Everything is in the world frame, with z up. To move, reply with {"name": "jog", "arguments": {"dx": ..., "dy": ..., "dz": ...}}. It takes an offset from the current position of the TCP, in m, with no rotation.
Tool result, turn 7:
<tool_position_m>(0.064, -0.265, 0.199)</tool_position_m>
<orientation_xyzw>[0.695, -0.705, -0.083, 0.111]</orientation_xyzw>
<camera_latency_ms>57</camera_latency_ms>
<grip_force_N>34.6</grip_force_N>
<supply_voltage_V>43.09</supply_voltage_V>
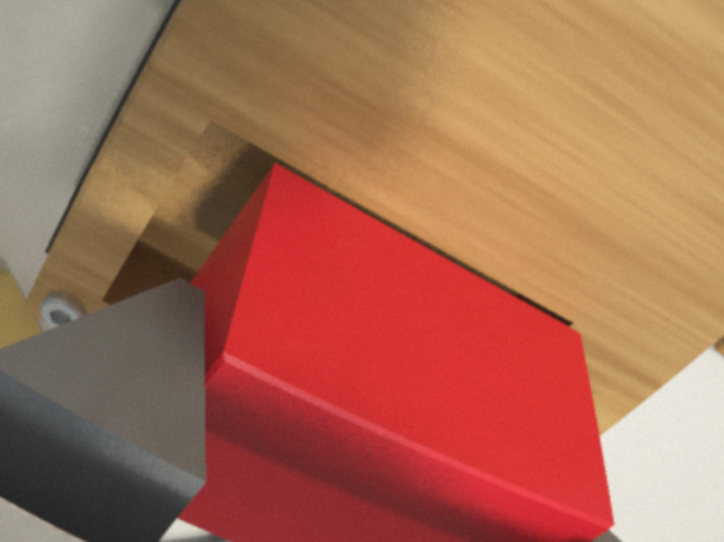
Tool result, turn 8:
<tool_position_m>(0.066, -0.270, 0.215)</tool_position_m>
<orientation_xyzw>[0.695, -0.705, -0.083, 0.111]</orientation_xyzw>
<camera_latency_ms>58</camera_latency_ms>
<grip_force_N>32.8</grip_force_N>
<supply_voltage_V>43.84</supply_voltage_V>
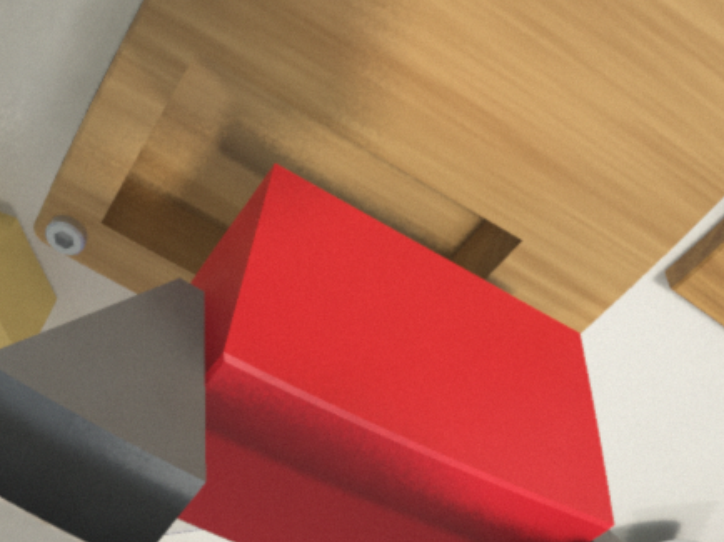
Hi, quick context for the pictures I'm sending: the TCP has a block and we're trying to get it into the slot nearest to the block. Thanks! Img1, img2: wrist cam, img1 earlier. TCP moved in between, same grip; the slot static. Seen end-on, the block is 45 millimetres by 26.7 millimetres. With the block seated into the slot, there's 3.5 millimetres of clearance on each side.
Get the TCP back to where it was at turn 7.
{"name": "jog", "arguments": {"dx": -0.002, "dy": 0.005, "dz": -0.016}}
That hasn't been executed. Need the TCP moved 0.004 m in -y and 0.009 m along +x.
{"name": "jog", "arguments": {"dx": 0.009, "dy": -0.004, "dz": 0.000}}
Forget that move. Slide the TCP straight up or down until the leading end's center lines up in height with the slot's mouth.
{"name": "jog", "arguments": {"dx": 0.000, "dy": 0.000, "dz": -0.016}}
